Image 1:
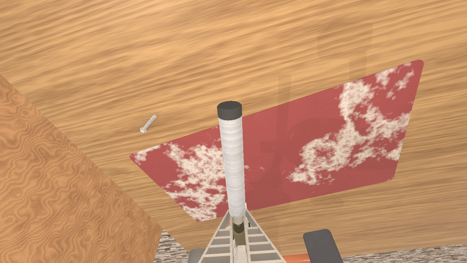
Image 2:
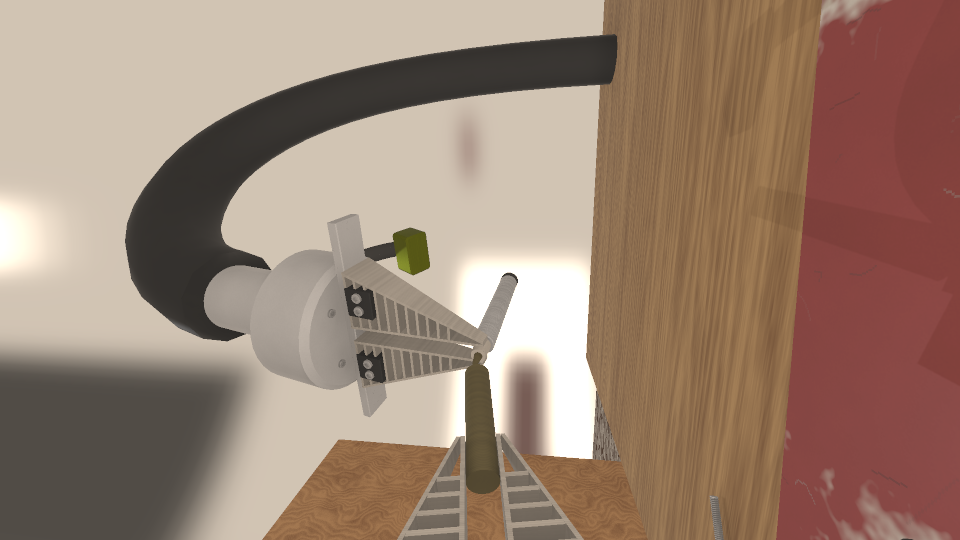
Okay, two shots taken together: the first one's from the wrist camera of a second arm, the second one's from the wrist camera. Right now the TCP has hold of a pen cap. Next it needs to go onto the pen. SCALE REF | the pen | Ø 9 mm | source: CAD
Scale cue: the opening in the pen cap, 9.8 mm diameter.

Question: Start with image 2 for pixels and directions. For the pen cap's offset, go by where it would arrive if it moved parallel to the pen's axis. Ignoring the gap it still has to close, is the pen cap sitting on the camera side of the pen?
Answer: Yes
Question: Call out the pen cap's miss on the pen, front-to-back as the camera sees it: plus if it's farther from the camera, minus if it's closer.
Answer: -1 mm
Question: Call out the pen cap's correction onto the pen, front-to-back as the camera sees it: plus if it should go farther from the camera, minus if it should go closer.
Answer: +1 mm
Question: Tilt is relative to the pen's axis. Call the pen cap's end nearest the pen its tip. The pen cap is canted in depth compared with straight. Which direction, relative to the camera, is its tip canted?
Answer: Away from the camera
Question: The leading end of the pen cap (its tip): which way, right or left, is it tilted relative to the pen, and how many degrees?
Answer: Left, 16°
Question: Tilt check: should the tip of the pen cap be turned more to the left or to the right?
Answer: right
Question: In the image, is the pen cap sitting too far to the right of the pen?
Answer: Yes
